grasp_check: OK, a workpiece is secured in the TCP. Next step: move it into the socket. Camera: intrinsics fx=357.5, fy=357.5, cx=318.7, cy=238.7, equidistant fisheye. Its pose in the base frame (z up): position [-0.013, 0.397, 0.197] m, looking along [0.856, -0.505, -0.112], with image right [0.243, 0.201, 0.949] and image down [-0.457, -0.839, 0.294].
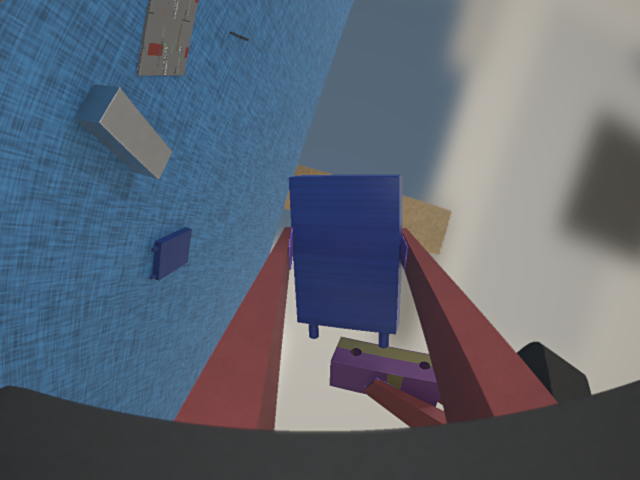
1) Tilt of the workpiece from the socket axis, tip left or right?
right
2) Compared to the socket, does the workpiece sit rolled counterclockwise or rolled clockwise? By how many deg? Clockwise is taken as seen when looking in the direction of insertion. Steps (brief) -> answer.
Across its tip, its midline runs from [309, 336] to [388, 347]
Matched to the socket, that would run from [309, 337] to [388, 346]
So it's rolled about 1° clockwise
So: clockwise, 1 deg
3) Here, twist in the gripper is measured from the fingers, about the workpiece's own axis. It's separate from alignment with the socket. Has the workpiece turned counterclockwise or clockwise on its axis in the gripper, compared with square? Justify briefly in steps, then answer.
Across its tip, its midline runs from [309, 336] to [388, 347]
Square in the fingers, that would run from [306, 343] to [388, 339]
So it's rolled about 20° clockwise
So: clockwise
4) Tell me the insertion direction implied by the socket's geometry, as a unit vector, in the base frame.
[0.00, -0.98, 0.20]
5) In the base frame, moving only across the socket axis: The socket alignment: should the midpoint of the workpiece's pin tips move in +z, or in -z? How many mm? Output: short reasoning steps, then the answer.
Move right ≈ 19.7 mm, along [0.04, 0.20, 0.98]
Move away from the camera ≈ -0.1 mm, along [1.00, -0.01, -0.04]
z: 19.7 × 0.98 + -0.1 × -0.04 = 19.3 mm
So: +z, 19.3 mm
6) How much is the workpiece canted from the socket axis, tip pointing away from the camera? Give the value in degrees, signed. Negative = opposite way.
-14
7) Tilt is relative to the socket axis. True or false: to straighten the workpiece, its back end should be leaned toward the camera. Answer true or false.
true
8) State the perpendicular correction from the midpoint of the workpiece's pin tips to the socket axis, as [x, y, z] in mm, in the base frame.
[0.7, 4.0, 19.3]
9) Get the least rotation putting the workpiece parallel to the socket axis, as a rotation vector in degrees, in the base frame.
[6, 3, 13]
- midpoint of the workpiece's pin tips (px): [347, 342]
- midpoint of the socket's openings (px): [390, 359]
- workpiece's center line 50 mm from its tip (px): [346, 230]
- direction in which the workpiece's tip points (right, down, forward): [0.04, 0.97, 0.24]
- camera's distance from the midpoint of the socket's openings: 16.4 cm
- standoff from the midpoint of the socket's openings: 7.4 mm
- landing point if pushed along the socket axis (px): [347, 353]
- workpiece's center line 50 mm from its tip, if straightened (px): [354, 241]
